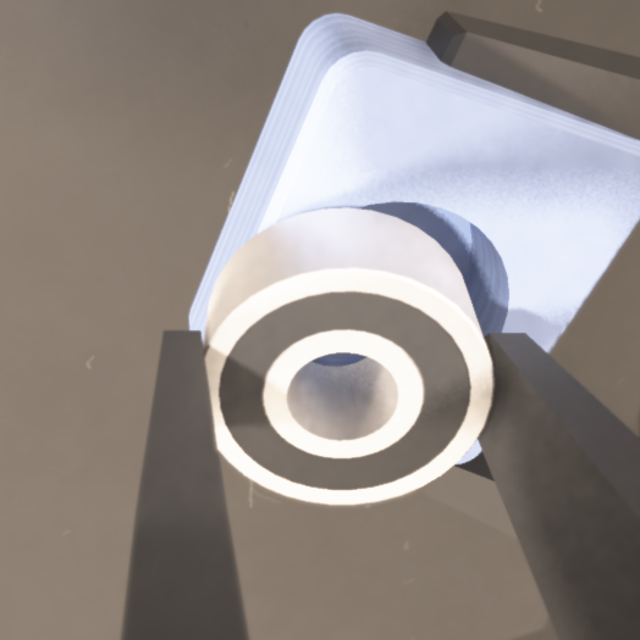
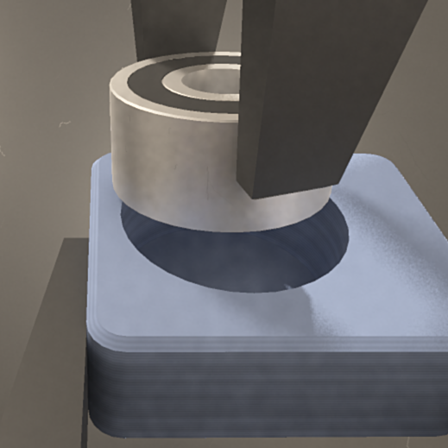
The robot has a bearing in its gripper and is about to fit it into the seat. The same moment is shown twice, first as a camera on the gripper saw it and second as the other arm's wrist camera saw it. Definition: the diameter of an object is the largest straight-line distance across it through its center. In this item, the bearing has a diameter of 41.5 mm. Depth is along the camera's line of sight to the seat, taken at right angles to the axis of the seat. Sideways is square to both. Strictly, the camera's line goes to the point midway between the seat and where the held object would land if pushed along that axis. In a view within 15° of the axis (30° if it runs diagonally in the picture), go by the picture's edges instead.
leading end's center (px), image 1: (336, 326)
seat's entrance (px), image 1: (380, 319)
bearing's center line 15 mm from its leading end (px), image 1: (340, 380)
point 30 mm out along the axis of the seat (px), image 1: (431, 436)
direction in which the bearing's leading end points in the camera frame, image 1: [0.11, -0.53, 0.84]
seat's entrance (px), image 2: (232, 215)
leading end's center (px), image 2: (219, 178)
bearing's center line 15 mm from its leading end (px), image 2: (224, 103)
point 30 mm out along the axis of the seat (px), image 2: (258, 61)
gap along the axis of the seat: 3.1 mm
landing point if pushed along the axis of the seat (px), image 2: (217, 192)
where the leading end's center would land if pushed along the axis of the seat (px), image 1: (332, 316)
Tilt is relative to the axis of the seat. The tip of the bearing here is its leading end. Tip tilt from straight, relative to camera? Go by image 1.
4° away from the camera.
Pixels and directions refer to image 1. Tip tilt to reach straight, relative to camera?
4° toward the camera.
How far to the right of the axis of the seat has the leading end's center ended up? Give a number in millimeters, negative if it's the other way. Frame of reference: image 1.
-7.0
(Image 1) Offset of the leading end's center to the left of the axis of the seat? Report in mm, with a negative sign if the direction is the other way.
7.0
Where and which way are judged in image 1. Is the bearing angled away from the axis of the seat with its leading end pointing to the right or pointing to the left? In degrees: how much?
right, 7°
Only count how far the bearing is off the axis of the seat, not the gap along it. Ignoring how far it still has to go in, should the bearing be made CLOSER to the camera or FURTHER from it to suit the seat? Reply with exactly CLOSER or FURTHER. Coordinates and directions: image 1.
FURTHER
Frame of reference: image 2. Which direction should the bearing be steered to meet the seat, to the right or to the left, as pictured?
It should be steered to the right.
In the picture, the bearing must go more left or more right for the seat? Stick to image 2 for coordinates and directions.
More right
